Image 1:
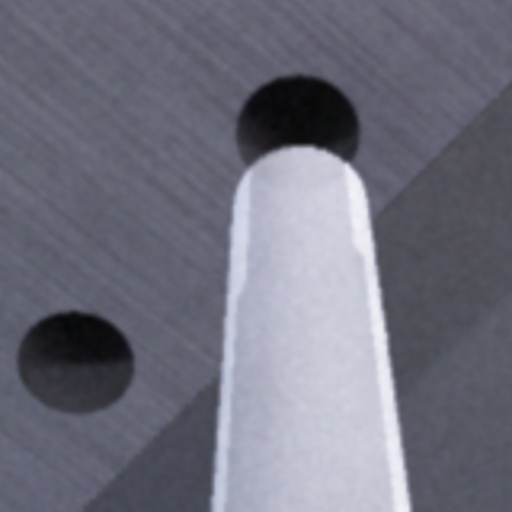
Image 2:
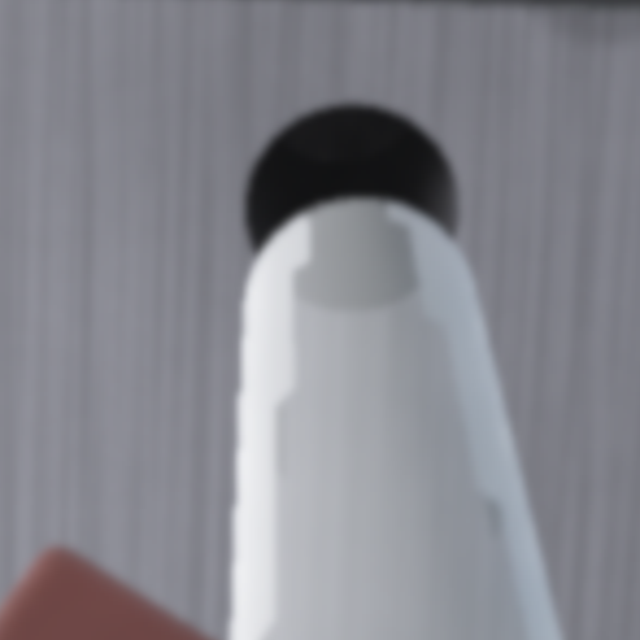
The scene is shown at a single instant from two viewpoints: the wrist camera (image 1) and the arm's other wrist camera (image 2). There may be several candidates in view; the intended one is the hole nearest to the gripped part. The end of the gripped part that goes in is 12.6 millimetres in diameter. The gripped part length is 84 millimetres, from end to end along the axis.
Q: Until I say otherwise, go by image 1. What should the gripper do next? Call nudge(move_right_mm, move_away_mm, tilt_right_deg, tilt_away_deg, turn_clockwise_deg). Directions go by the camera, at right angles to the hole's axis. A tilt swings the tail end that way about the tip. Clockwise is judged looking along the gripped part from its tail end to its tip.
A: nudge(0.0, 0.1, 0, 0, 0)
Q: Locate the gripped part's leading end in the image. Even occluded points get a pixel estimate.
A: (300,204)
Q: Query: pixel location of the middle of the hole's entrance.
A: (298,133)
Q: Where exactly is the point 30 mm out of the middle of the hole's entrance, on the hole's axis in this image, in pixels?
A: (302,252)
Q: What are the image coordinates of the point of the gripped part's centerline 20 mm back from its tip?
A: (303,300)
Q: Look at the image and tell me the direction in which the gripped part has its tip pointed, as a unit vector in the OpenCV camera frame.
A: [-0.02, -0.37, 0.93]
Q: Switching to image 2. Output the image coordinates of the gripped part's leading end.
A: (361,305)
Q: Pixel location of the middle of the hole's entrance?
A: (352,208)
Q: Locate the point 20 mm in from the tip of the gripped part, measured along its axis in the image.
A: (374,435)
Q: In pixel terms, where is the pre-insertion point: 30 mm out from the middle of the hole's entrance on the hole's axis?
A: (368,367)
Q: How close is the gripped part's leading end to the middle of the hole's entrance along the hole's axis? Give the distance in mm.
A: 19 mm
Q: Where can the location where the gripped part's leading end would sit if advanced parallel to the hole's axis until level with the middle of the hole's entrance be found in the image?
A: (351,209)
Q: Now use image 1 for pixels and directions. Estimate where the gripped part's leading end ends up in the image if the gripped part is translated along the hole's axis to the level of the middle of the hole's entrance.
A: (297,133)
